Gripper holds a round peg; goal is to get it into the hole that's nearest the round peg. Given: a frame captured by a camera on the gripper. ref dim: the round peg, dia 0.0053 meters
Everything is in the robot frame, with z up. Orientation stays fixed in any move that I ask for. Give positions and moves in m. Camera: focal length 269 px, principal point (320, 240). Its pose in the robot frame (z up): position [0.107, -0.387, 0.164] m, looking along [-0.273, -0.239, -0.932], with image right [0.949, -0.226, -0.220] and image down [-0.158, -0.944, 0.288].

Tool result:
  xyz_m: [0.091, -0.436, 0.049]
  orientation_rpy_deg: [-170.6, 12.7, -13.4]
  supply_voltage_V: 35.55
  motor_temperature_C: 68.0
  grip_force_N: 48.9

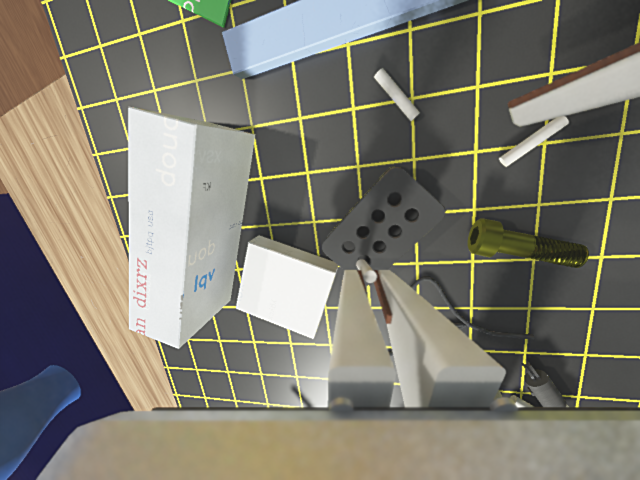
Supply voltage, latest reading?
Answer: 35.55 V
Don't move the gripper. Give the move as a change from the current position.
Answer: [0.000, 0.000, 0.000]
